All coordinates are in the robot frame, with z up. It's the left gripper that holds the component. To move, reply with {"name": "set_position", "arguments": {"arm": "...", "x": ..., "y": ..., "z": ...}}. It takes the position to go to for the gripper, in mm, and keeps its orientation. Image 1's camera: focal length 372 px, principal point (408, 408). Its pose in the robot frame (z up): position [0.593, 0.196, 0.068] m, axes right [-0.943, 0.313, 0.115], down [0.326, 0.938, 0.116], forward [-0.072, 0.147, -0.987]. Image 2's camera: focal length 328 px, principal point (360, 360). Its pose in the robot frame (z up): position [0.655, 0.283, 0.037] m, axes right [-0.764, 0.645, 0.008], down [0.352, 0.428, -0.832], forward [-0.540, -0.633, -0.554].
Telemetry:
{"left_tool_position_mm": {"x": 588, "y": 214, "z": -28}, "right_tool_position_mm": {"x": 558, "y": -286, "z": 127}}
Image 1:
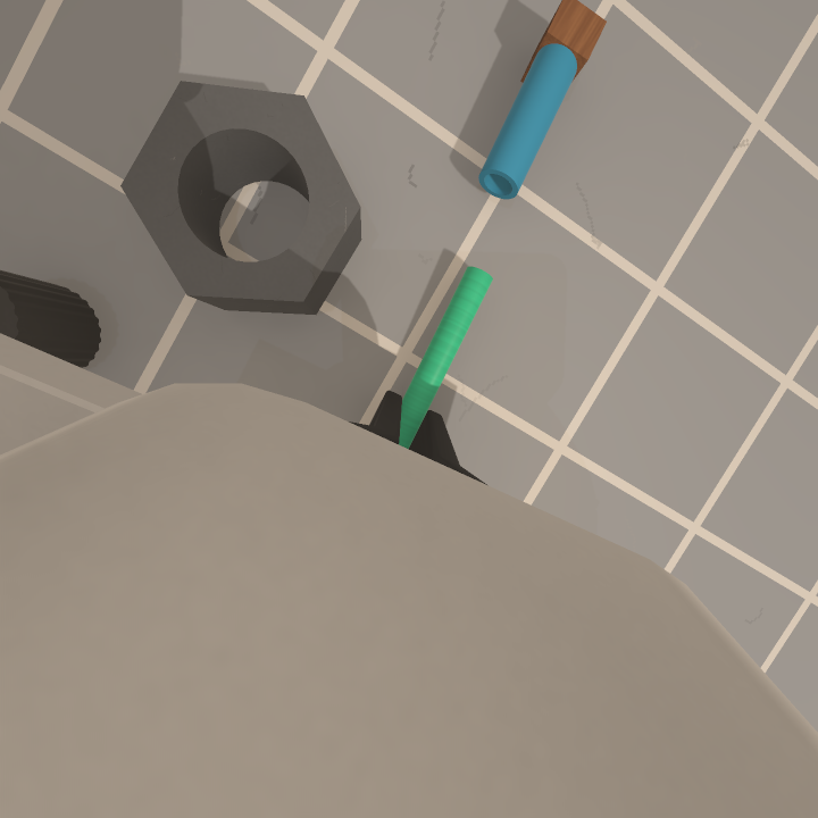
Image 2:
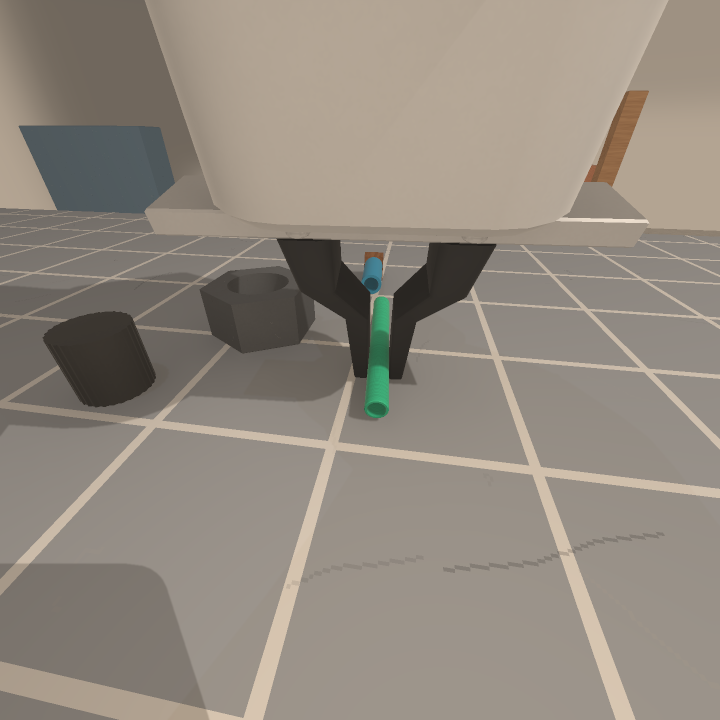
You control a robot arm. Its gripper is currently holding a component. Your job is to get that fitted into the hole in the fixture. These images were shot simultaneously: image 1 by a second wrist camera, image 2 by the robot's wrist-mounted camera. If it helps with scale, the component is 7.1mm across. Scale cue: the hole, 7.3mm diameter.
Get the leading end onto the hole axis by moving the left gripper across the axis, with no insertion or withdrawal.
{"name": "set_position", "arguments": {"arm": "left", "x": 592, "y": 210, "z": -27}}
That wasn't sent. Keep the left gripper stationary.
{"name": "set_position", "arguments": {"arm": "left", "x": 588, "y": 214, "z": -28}}
